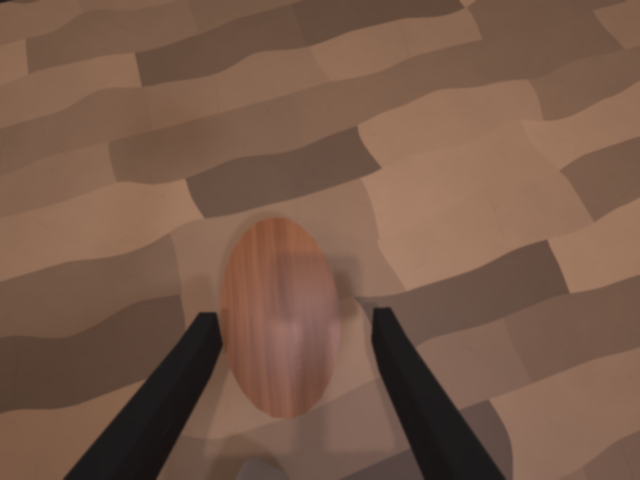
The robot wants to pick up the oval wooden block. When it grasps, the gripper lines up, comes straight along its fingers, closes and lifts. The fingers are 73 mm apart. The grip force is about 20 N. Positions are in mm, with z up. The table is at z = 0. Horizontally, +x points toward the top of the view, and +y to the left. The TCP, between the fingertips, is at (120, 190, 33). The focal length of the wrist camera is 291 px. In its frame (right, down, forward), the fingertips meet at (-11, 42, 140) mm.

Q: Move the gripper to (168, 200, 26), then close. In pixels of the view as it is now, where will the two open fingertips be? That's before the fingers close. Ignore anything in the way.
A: (214, 237) and (348, 234)

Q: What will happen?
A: The fingers miss it, and close on air.
